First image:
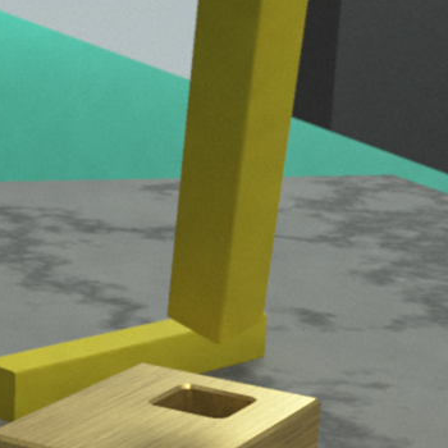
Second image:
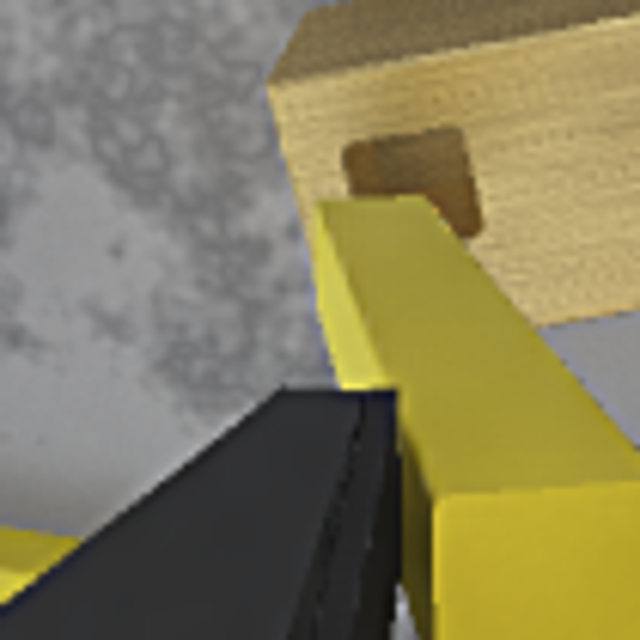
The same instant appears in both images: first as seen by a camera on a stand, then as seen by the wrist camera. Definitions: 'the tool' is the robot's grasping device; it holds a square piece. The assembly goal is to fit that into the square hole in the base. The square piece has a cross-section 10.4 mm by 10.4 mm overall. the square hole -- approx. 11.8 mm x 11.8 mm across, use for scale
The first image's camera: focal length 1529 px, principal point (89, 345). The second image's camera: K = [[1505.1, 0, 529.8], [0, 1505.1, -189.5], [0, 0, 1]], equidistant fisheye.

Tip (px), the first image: (214, 317)
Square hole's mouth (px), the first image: (202, 400)
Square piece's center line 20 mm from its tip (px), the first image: (229, 195)
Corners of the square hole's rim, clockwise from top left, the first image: (147, 402), (185, 383), (257, 398), (220, 418)
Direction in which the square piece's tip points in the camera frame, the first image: [-0.05, 0.83, 0.56]
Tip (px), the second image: (372, 253)
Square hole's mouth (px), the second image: (415, 193)
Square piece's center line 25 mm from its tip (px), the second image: (407, 321)
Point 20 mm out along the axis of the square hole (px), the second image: (395, 284)
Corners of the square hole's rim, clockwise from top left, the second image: (342, 148), (461, 127), (487, 237), (370, 256)
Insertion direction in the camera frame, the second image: [0.01, -0.14, 0.99]
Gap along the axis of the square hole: 0.0119 m
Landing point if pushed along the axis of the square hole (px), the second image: (386, 201)
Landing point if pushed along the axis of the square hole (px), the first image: (210, 395)

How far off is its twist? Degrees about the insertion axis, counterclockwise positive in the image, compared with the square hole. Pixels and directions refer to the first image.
-13

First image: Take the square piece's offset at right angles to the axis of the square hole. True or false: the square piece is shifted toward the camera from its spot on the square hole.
False

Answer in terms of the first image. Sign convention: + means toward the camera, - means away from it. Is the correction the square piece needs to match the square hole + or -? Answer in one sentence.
The correction is +.

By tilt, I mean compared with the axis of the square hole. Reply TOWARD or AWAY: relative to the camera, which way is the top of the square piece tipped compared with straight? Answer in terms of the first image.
TOWARD

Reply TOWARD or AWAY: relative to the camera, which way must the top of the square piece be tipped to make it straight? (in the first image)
AWAY

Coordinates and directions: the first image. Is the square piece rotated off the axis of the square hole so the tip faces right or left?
Left
